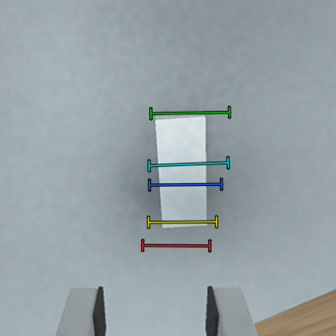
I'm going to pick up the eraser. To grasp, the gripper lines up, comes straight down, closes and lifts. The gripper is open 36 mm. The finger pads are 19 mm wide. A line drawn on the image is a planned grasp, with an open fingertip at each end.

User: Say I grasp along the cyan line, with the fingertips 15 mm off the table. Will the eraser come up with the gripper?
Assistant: No
